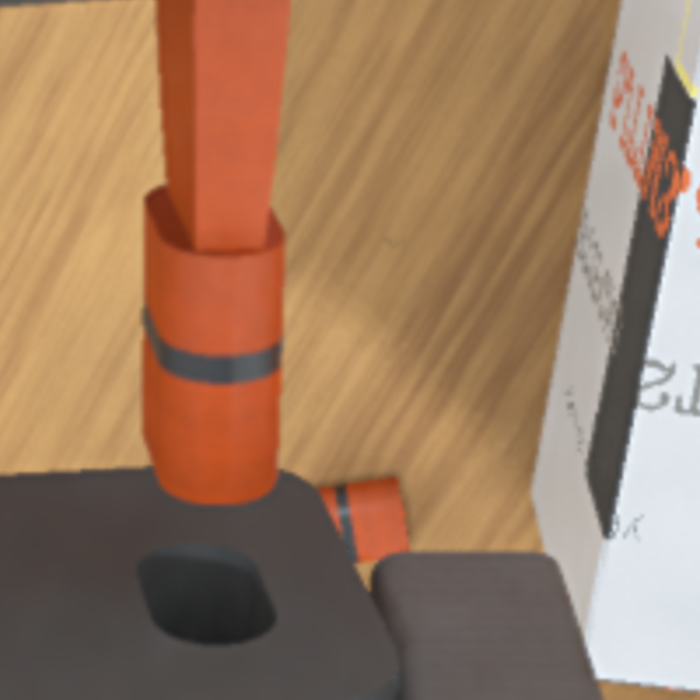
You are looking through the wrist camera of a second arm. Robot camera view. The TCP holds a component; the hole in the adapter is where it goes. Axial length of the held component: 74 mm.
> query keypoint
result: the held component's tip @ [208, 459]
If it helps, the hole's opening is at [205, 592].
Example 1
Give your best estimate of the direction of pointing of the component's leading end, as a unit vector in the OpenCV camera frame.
[0.01, 0.92, 0.40]
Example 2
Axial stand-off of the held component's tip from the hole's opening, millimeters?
7.6 mm
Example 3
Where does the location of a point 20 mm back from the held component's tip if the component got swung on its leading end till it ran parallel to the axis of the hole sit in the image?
[217, 81]
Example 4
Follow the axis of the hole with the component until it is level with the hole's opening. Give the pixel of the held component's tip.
[205, 593]
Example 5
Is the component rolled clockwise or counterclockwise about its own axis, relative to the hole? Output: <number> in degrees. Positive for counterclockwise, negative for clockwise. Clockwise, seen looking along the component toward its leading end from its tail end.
0
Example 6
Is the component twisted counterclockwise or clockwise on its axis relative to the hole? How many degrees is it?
0°
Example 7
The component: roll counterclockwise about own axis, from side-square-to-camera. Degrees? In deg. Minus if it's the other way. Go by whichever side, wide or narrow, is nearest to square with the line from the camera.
11
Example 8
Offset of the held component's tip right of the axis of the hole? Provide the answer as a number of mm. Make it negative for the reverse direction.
0.0
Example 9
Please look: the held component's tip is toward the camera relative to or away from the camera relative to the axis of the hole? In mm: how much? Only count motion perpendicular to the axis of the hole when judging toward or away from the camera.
toward, 0.1 mm
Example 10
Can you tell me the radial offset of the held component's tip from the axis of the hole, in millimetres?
0.1 mm
